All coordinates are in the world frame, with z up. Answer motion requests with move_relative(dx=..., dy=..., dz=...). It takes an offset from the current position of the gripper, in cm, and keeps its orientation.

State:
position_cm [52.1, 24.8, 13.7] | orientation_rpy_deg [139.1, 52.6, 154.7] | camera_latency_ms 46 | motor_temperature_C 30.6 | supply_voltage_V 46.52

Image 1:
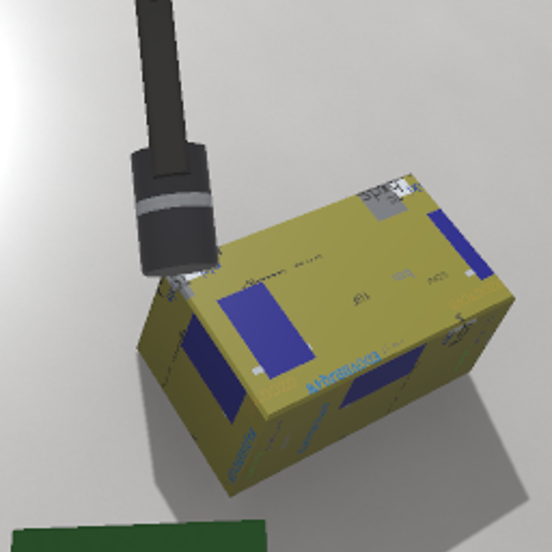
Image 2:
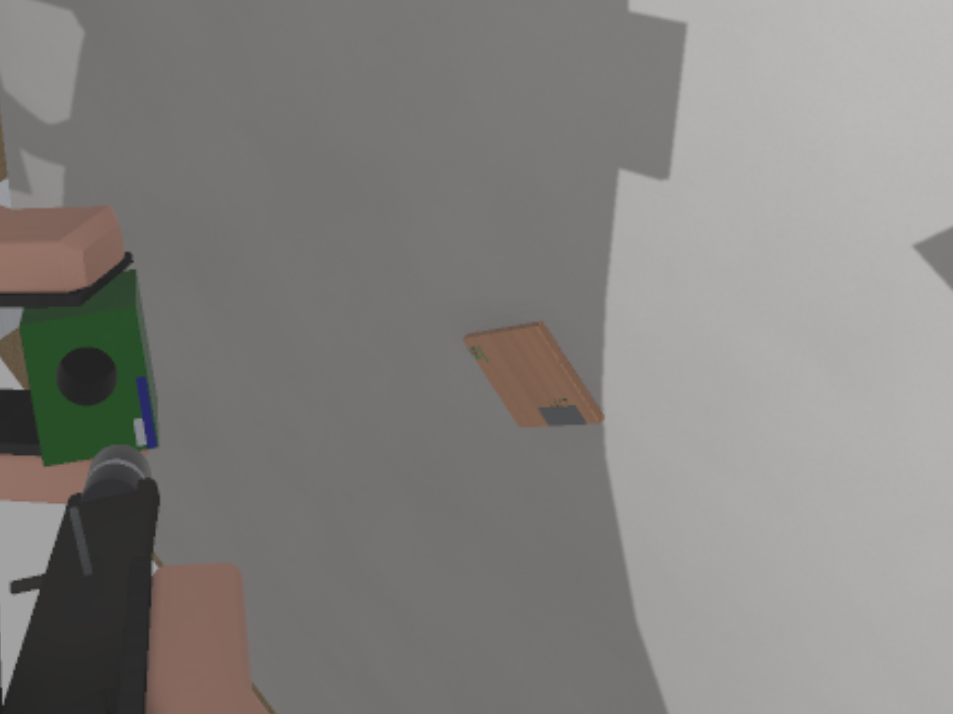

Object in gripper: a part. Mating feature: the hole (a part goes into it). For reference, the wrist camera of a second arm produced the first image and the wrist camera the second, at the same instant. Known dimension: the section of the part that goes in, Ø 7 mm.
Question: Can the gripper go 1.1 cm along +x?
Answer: move_relative(dx=1.1, dy=0.0, dz=0.0)
